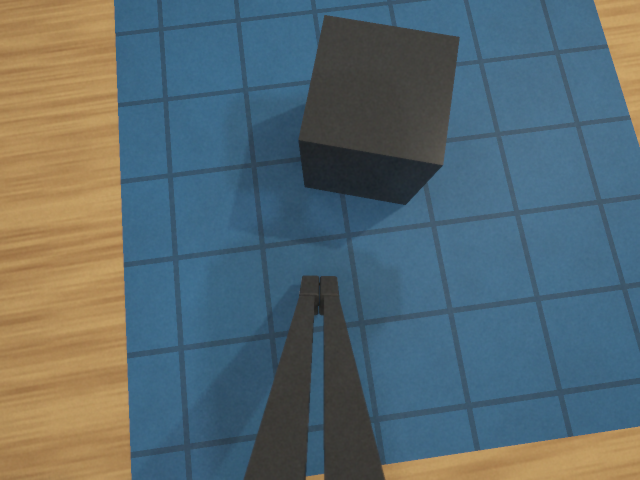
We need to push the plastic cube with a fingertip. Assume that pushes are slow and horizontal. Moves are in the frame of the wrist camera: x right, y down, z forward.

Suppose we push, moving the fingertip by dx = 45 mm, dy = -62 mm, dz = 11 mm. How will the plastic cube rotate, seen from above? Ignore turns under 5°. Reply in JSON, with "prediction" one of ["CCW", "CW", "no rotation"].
{"prediction": "CCW"}

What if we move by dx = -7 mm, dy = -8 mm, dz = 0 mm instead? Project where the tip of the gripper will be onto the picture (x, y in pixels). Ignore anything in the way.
[304, 268]
